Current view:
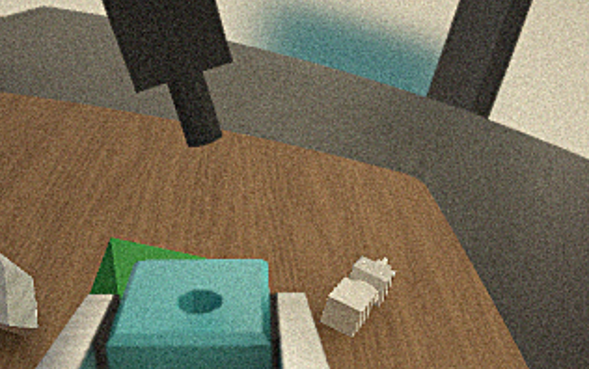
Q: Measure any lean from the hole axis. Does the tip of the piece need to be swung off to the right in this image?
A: No.
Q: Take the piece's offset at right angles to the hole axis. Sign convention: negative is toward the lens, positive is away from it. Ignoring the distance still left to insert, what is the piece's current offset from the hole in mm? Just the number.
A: 27.9
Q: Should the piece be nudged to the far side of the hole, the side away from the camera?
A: No
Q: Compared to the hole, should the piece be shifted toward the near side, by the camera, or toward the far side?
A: Toward the near side, 27.9 mm.
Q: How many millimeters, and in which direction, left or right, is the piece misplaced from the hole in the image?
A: 2.4 mm, right
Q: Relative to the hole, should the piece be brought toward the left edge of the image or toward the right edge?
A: It should be brought toward the left edge.
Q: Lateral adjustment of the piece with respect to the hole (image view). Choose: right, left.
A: Left
